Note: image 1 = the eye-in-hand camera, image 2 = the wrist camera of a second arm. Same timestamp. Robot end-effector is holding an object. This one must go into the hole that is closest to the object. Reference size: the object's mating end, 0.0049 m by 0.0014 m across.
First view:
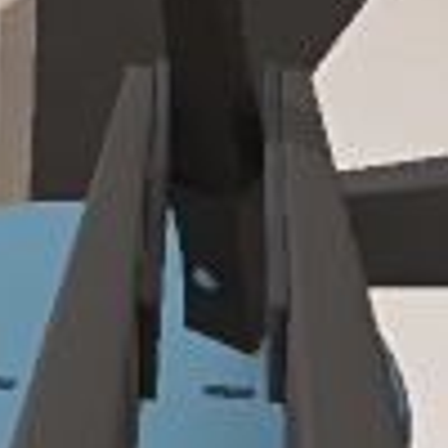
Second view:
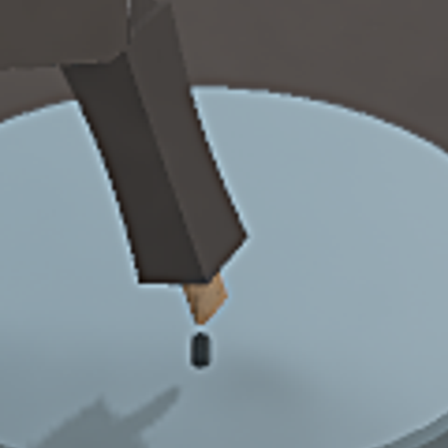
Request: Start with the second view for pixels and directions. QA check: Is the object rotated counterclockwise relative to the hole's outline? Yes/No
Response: No
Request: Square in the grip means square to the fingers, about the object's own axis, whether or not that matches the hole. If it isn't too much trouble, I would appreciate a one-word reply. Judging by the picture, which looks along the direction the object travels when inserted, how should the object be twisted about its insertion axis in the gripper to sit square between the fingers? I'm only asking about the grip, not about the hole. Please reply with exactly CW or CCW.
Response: CCW
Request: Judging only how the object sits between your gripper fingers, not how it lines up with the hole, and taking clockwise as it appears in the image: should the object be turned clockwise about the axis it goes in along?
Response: No
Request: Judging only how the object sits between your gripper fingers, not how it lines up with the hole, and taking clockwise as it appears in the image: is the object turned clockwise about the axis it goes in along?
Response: Yes
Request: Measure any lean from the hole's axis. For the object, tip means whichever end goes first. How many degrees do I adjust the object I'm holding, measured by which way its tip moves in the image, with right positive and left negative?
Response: -17°
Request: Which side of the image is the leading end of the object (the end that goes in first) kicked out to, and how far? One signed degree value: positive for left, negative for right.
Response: -17°
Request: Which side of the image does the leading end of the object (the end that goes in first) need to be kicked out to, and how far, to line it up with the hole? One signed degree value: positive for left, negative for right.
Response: 17°
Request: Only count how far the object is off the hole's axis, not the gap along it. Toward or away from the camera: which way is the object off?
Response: Toward the camera
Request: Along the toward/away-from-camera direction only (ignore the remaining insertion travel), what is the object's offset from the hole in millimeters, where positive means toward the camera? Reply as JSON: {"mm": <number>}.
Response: {"mm": 1}
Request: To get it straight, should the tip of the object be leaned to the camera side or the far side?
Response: Lean it 6° to the far side.
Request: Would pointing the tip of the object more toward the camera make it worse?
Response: Yes
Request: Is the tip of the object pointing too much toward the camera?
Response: Yes
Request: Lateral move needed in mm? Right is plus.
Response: -1 mm
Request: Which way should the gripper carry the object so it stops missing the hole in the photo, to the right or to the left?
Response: It should carry it to the left.
